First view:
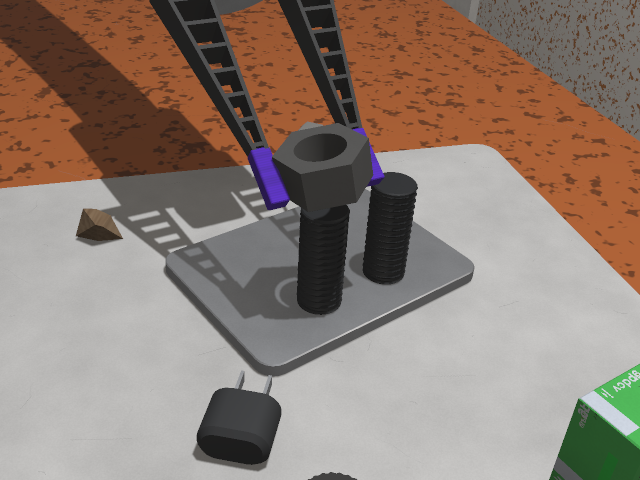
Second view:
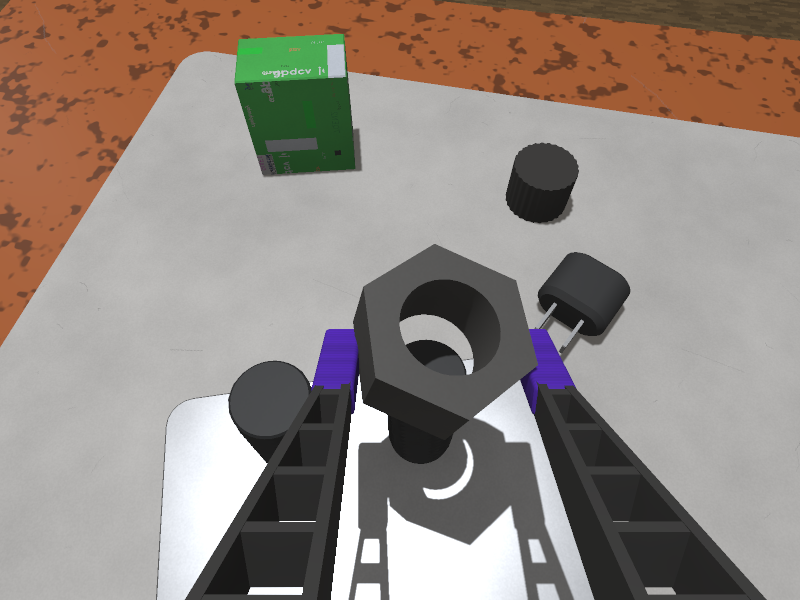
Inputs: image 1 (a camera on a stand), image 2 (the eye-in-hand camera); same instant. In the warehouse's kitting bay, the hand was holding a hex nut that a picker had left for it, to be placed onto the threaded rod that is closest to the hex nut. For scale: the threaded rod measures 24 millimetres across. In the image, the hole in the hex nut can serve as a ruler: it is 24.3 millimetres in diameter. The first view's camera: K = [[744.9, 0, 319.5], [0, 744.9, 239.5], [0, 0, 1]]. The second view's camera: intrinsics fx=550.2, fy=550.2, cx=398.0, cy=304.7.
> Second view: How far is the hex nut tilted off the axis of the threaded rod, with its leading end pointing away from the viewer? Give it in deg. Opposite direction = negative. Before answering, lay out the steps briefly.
Leading end at [429, 356]
20 mm back along its center line: [450, 326]
If it were straight, that would be at [433, 321]
The difference has a component of 2.5 px toward the viewer
At about 3.8 px/mm, that's 2.5 / 3.8 = 0.7 mm
Its top leans asin(0.7 / 20) = 2° that way, so its leading end points away from the viewer
=> +2
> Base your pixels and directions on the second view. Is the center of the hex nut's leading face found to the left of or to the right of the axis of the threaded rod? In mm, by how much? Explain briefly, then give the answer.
Leading end at [429, 356], threaded rod at [426, 375]
Gap along the axis ≈ 12.9 mm
Pushed straight on, it lands at [427, 375]
Its miss has a component of 0.4 px to the right
Scale that way ≈ 3.52 px/mm
Offset = 0.4 / 3.52 = 0.1 mm
=> Right, 0.1 mm
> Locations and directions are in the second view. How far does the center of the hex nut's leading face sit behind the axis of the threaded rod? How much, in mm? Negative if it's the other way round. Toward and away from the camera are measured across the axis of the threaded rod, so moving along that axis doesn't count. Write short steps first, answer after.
The second view: leading end at [429, 356], threaded rod at [426, 375]
The first view: leading end at [326, 185], threaded rod at [325, 208]
Let g be the gap along the axis, d the offset away from the second view's camera, and s the offset to the right in the second view
s ≈ 0.1 mm
In the second view it looks 5.0 mm out along the axis: 0.38 g + 0.92 d = 5.0
In the first view it looks 10.9 mm out along the axis: 0.84 g - 0.49 d - 0.21 s = 10.9
Solving: g = 13.0 mm, d = 0.1 mm
=> +0.1
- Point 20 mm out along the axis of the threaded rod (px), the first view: [327, 171]
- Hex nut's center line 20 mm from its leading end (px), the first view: [320, 148]
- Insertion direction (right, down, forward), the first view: [-0.05, 0.82, 0.57]
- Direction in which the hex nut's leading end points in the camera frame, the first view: [0.15, 0.79, 0.60]
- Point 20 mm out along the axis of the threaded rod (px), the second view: [430, 344]
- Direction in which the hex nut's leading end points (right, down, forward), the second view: [-0.19, 0.43, 0.88]
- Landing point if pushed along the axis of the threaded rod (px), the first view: [325, 208]
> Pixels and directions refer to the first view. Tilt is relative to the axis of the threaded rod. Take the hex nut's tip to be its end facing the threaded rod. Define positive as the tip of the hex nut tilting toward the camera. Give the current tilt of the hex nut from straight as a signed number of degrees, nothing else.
-3
